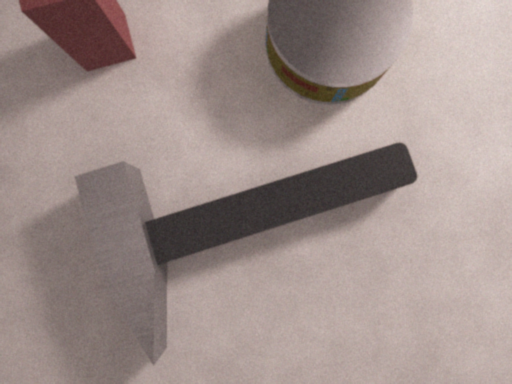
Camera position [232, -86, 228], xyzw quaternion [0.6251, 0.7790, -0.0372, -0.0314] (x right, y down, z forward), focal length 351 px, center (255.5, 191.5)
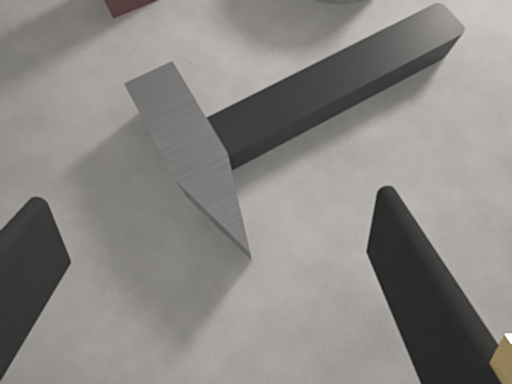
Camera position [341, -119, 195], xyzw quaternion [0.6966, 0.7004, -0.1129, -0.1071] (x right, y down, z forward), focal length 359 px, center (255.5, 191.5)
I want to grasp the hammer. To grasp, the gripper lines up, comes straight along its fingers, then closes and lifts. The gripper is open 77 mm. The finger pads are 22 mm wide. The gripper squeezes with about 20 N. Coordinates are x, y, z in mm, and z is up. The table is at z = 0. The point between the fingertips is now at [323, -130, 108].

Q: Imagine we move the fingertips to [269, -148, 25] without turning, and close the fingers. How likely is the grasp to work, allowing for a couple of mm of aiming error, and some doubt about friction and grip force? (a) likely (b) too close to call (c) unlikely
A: b
